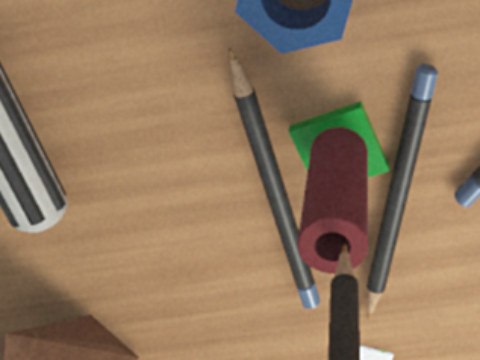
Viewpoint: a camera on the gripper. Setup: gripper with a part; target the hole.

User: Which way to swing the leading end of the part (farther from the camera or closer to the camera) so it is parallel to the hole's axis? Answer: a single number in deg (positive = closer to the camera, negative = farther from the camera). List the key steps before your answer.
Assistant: If it were straight, the part would be seen about 39° from end-on
It's seen about 37° from end-on
Its tail end leans 39 - 37 = 2° closer to the camera, so its leading end points farther from the camera
Answer: 2
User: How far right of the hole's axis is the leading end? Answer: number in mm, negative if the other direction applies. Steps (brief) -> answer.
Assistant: Leading end at (344, 245), hole at (332, 246)
Gap along the axis ≈ 0.2 mm
Pushed straight in, it lands at (344, 244)
Its miss has a component of 11.8 px right
Scale that way ≈ 3.68 px/mm
Offset = 11.8 / 3.68 = 3.2 mm
Answer: 3.2
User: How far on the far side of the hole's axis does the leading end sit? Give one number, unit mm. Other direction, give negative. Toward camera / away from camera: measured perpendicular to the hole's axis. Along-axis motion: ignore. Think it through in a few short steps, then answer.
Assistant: Leading end at (344, 245), hole at (332, 246)
Gap along the axis ≈ 0.2 mm
Pushed straight in, it lands at (344, 244)
Its miss has a component of 2.7 px closer to the camera
Scale that way ≈ 2.94 px/mm
Offset = 2.7 / 2.94 = 0.9 mm
Answer: -0.9
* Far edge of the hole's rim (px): (331, 261)
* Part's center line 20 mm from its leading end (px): (344, 295)
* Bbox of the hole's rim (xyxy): [314, 232, 351, 261]
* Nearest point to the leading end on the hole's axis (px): (332, 247)
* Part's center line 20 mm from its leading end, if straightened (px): (342, 298)
